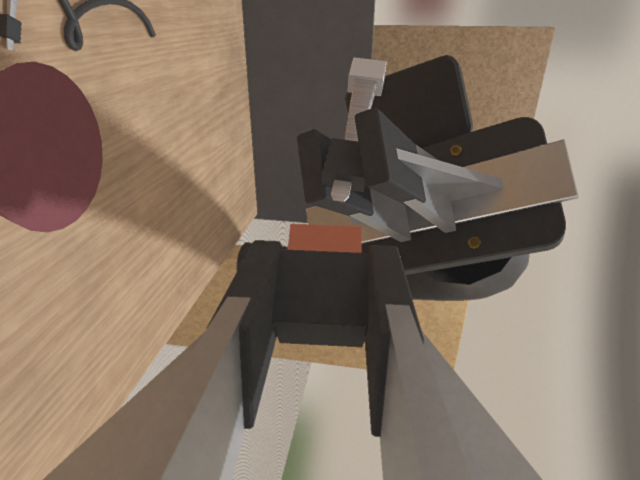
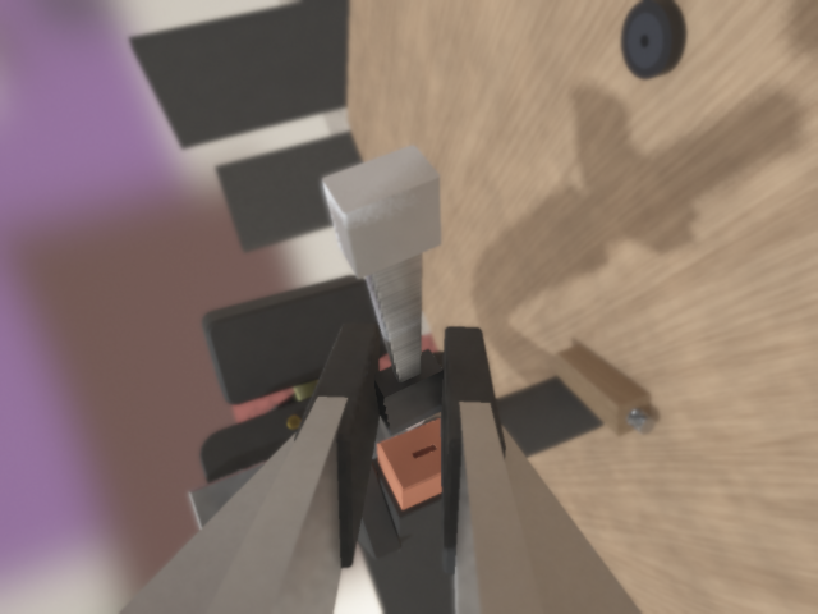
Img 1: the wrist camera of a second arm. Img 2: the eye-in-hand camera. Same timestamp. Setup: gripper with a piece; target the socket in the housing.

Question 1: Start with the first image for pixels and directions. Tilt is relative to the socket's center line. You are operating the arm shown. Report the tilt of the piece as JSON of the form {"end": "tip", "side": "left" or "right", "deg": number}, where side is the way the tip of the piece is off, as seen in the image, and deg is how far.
{"end": "tip", "side": "left", "deg": 7.8}
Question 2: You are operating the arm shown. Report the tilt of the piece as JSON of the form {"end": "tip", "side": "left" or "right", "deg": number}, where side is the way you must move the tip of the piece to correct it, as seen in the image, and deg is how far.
{"end": "tip", "side": "right", "deg": 7.8}
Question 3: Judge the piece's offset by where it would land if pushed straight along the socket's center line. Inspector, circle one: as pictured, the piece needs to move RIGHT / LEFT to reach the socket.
Left
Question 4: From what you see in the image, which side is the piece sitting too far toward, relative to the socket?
The right
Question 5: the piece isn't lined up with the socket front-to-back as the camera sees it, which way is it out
back, away from the camera
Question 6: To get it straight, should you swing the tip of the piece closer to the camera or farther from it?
farther
